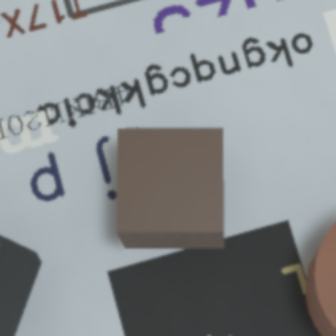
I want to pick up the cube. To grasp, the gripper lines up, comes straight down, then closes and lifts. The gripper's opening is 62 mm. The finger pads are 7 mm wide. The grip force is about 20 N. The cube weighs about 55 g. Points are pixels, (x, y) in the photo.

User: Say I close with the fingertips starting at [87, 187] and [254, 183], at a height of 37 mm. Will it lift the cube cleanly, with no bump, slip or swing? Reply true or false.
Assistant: true
